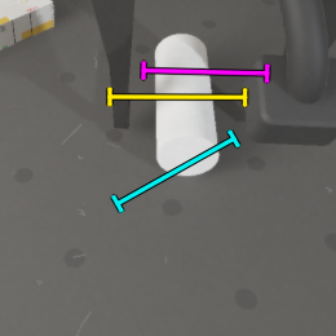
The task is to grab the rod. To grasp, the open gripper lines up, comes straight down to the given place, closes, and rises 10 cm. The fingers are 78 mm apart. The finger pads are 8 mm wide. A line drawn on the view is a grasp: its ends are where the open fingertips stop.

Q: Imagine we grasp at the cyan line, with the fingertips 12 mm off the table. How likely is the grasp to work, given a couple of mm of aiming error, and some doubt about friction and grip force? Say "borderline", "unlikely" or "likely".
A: unlikely
